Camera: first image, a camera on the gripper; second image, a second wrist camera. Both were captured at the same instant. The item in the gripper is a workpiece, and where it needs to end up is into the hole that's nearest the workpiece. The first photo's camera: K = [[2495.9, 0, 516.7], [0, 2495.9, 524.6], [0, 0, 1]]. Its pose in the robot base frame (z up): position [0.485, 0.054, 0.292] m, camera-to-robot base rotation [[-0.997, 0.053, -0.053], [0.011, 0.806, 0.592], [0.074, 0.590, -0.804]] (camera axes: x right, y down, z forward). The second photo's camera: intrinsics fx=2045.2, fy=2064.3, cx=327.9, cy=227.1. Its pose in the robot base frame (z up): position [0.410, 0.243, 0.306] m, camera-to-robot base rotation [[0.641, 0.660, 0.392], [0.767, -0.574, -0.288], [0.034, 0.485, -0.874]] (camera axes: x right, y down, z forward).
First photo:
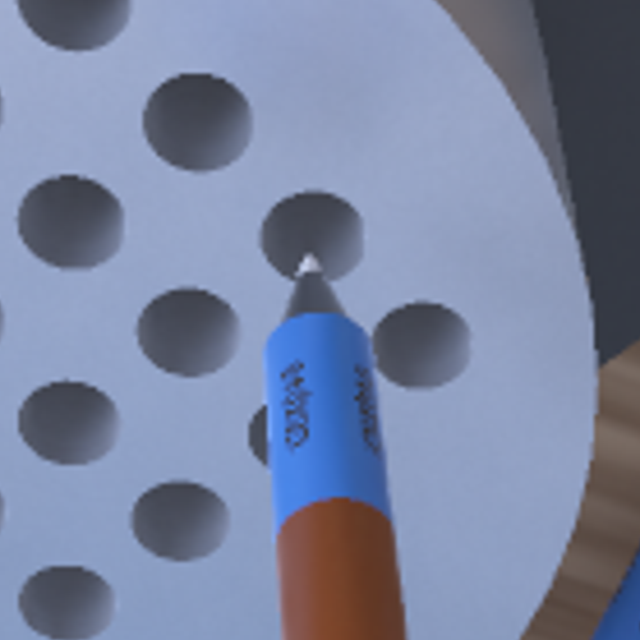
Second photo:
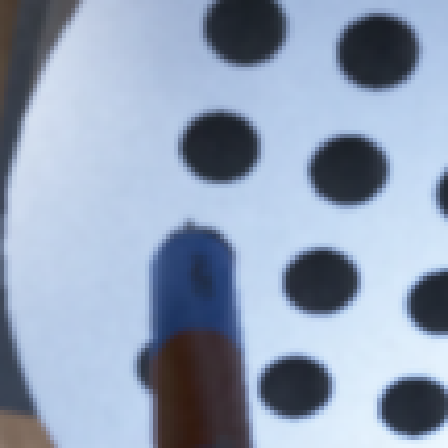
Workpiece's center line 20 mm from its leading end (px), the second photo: [193, 297]
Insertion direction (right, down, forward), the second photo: [-0.03, -0.49, 0.87]
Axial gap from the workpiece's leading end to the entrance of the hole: 12.0 mm
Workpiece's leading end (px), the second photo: [189, 221]
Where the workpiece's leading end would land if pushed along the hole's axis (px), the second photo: [191, 172]
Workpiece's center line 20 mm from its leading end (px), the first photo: [323, 405]
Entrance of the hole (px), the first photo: [313, 238]
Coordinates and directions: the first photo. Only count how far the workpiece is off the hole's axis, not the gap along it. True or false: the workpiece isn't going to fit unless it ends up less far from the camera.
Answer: False
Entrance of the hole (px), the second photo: [220, 147]
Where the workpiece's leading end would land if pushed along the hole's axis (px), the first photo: [308, 193]
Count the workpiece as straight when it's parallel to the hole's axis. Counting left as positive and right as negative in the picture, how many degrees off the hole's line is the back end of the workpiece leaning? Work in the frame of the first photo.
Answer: -3°
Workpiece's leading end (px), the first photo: [309, 260]
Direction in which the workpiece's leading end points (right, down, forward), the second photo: [-0.09, -0.39, 0.91]
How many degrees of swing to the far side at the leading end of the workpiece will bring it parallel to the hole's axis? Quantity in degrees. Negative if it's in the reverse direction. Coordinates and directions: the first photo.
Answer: 6
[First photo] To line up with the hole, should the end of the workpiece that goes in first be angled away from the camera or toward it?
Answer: away
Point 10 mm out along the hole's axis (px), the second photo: [219, 187]
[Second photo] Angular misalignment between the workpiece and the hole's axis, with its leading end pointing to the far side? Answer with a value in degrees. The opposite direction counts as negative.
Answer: 6
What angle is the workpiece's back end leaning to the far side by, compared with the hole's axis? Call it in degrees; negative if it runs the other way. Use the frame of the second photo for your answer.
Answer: -6
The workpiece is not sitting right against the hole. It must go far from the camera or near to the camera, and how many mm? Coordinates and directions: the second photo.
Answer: Near to the camera, by 3.4 mm.
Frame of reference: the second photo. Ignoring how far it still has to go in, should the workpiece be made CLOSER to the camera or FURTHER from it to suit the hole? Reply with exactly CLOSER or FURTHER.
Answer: CLOSER
